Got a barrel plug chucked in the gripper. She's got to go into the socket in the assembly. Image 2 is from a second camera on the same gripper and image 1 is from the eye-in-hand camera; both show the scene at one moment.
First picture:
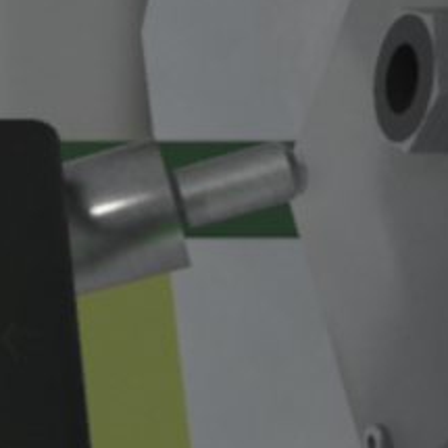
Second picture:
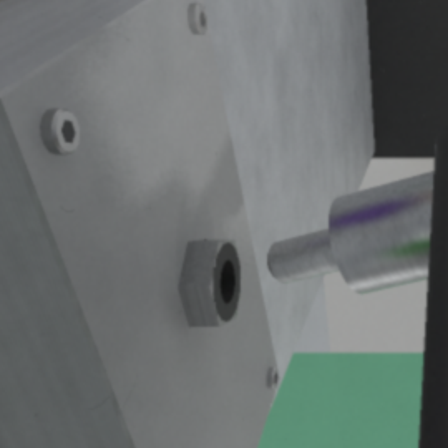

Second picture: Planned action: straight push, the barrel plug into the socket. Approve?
Not yet. Tilt the barrel plug's back end 12° down in the image and 15° away from the camera, pivoting on its tip. Shift the barrel plug 2.3 mm down in the image and 7.3 mm away from the camera. Then slide it straight in.
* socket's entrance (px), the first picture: (401, 79)
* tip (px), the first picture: (294, 167)
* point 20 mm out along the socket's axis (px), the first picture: (171, 79)
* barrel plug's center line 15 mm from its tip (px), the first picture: (130, 213)
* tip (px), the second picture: (275, 264)
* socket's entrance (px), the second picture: (227, 281)
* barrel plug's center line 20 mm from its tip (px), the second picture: (420, 228)
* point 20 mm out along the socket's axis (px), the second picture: (372, 281)
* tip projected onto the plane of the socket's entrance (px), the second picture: (208, 264)
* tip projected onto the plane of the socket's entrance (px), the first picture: (391, 167)
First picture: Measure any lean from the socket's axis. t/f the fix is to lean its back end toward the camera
true
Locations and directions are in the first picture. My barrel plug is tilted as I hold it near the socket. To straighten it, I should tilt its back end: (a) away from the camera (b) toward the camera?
b
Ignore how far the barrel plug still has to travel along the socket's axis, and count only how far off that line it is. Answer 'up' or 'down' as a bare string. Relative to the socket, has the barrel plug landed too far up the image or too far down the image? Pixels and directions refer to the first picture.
down
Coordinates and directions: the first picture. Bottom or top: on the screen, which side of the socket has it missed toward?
bottom
